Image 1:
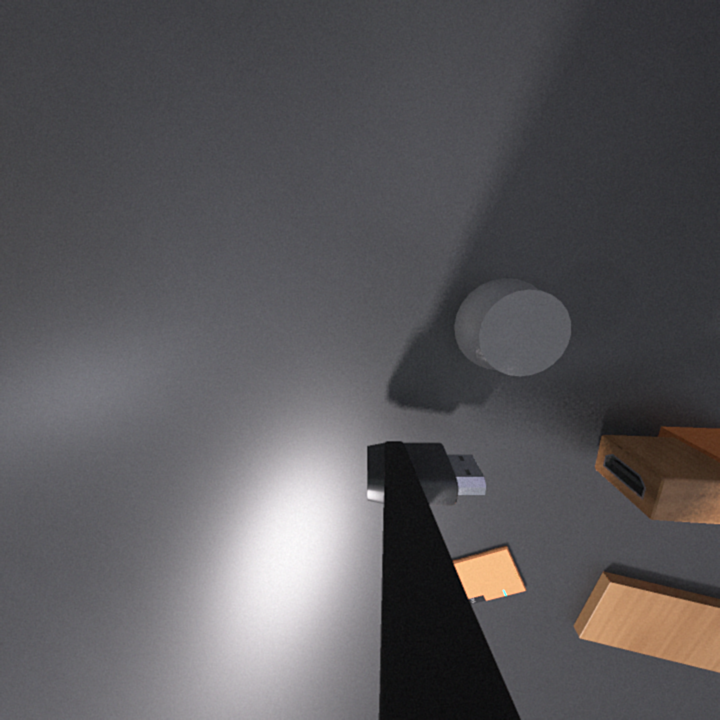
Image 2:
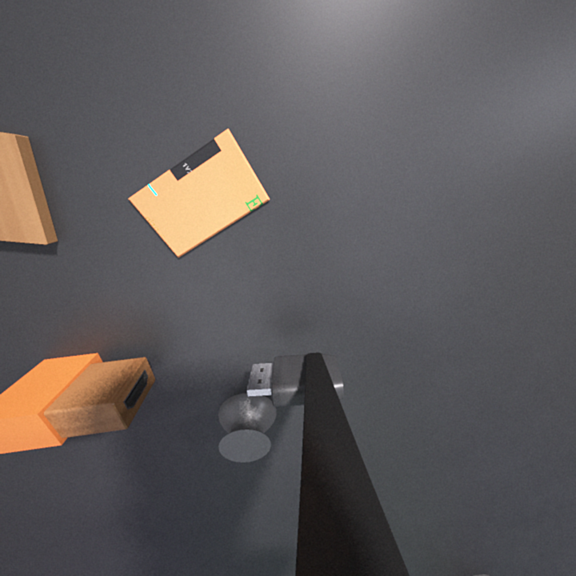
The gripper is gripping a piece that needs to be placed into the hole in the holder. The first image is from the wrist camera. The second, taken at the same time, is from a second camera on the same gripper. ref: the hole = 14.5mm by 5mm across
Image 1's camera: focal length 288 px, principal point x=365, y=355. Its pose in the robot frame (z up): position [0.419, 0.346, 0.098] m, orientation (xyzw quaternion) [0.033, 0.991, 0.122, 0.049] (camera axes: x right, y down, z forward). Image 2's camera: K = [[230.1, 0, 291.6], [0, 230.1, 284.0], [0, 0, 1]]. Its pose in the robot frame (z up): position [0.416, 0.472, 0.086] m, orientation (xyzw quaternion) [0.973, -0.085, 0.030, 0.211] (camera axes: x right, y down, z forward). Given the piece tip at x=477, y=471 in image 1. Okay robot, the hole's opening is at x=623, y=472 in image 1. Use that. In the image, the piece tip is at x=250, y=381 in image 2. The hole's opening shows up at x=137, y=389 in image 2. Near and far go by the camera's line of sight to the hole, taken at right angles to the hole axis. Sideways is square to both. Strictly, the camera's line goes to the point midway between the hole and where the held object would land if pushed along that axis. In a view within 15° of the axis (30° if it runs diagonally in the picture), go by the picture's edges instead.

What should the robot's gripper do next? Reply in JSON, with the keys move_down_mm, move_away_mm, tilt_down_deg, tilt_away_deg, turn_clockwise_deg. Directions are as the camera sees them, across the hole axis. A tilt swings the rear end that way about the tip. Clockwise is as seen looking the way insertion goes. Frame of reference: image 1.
{"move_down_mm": -1.7, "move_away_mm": 2.4, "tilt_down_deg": -3, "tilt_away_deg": 4, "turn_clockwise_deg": -5}
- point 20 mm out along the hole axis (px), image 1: x=553, y=469
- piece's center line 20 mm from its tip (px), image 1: x=412, y=471
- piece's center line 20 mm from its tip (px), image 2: x=302, y=377
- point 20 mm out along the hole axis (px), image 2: x=190, y=383
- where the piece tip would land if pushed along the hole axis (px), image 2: x=133, y=396
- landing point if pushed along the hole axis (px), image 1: x=631, y=479
